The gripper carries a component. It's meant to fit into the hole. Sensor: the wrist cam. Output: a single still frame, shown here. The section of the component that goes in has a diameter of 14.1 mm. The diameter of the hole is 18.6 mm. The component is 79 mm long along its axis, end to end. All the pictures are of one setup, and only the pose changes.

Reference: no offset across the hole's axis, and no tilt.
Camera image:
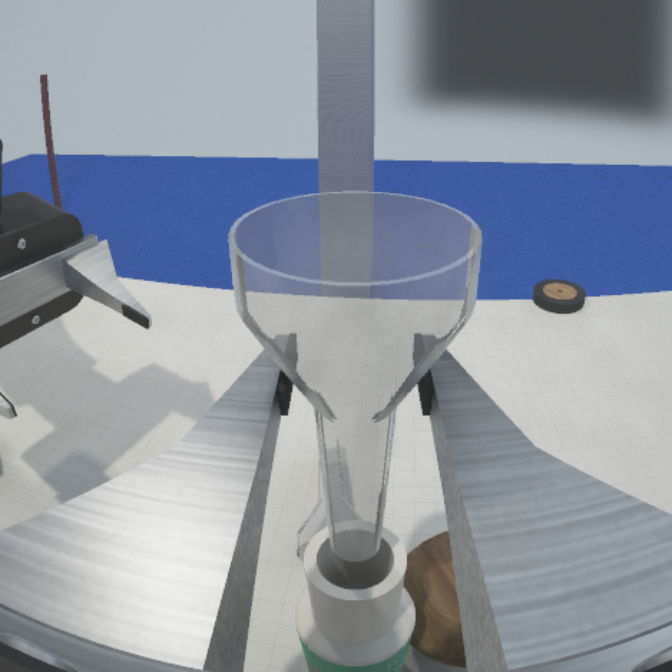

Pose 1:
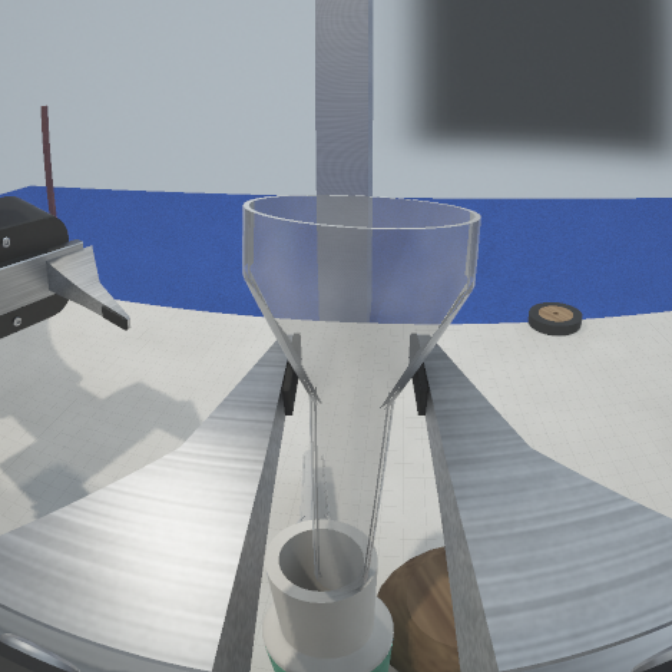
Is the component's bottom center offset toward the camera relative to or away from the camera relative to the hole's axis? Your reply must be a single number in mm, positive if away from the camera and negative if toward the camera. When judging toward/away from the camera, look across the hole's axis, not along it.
-5
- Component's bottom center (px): (341, 572)

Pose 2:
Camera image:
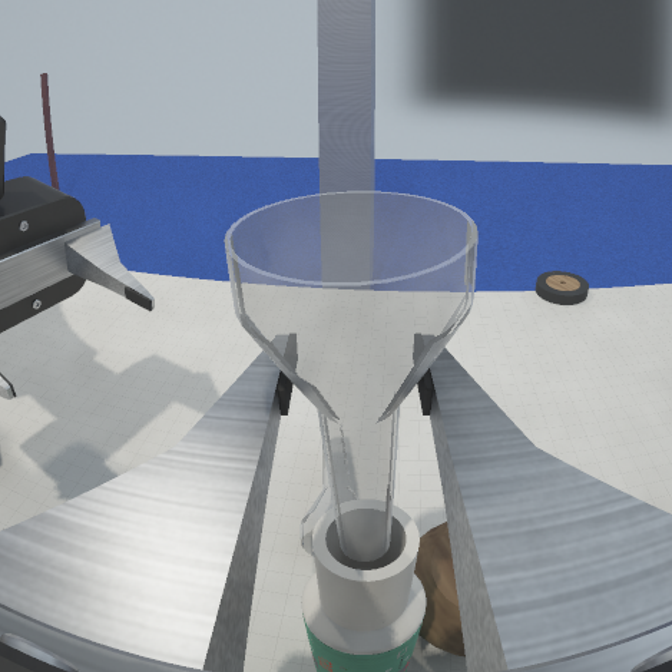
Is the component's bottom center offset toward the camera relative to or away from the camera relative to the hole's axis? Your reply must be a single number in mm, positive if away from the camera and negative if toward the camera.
-1
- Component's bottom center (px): (364, 542)

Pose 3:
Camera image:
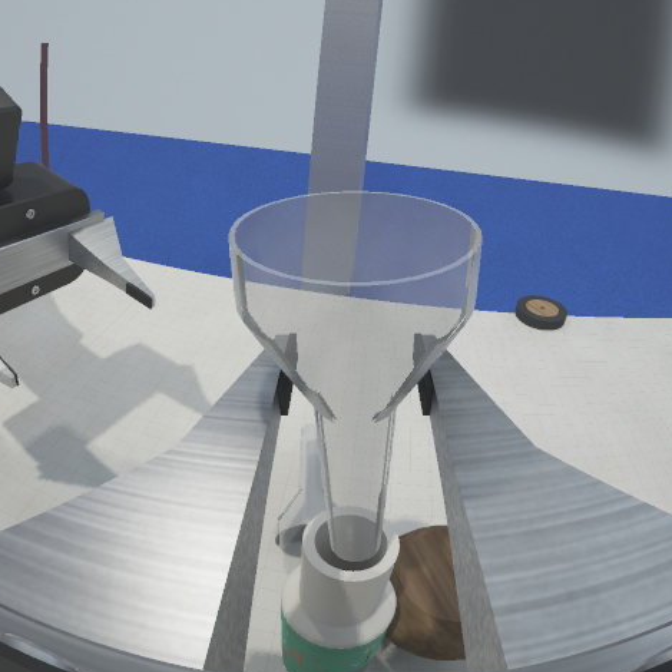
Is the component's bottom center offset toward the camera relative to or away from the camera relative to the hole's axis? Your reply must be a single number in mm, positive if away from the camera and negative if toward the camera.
-7
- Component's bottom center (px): (355, 542)

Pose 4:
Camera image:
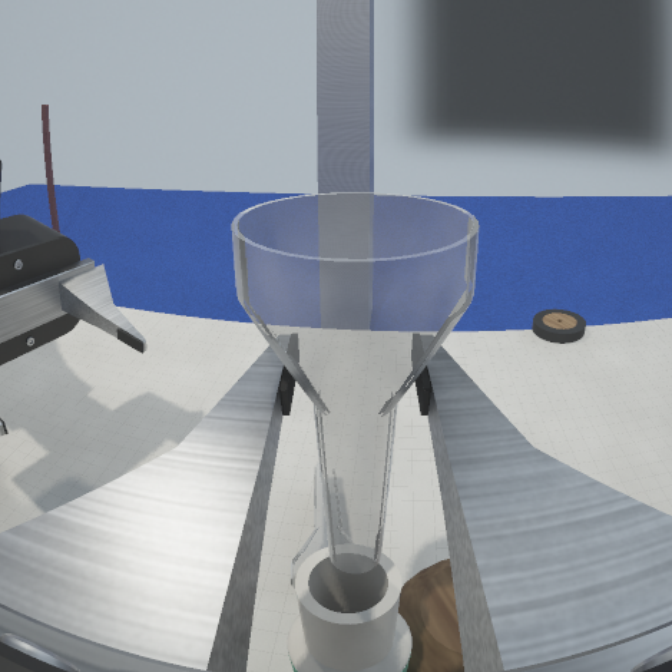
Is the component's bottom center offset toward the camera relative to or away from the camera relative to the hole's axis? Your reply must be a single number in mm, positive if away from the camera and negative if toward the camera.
2
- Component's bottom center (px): (355, 554)

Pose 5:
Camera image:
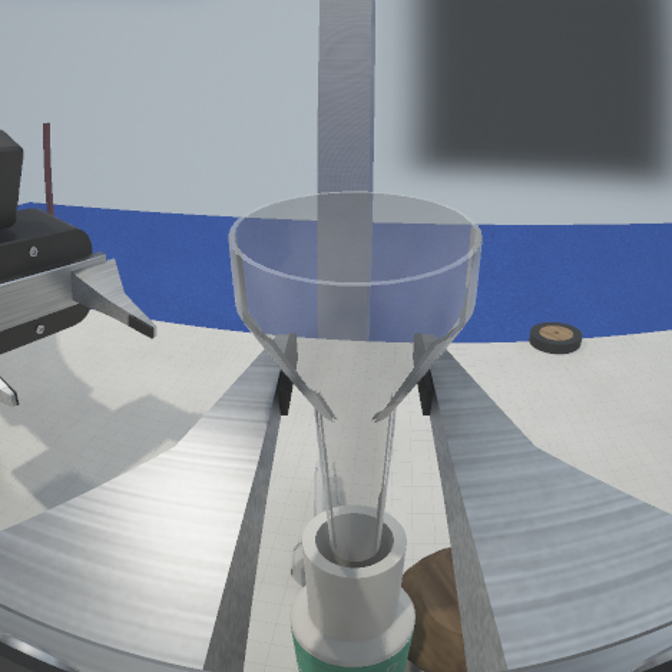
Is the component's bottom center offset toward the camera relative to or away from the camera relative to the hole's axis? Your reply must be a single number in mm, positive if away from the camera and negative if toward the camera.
-3
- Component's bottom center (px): (355, 542)

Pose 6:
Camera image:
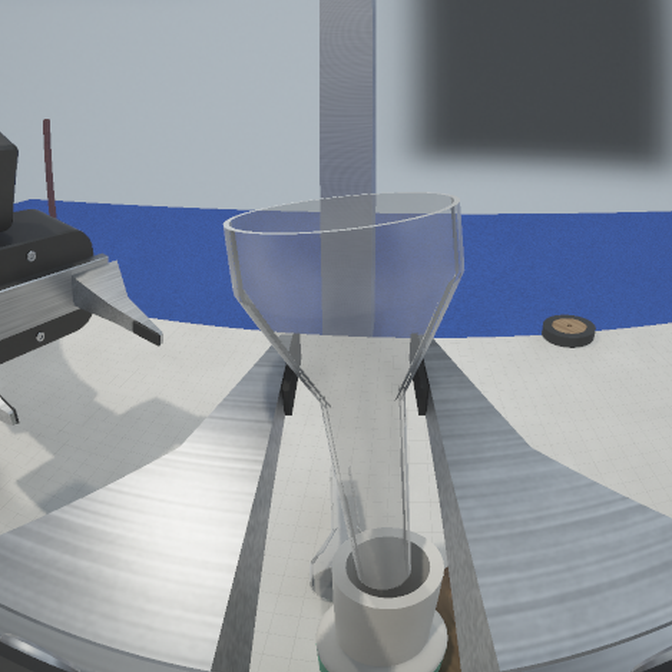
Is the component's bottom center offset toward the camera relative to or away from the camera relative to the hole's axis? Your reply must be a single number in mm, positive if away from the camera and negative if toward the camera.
-4
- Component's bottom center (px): (384, 570)

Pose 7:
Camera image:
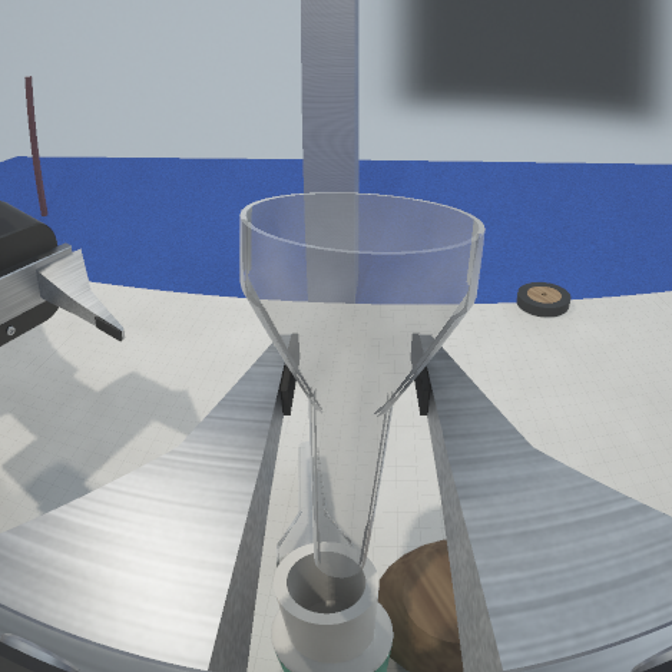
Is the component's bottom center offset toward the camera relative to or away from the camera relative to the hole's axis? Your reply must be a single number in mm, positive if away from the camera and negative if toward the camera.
0
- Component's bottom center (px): (340, 558)
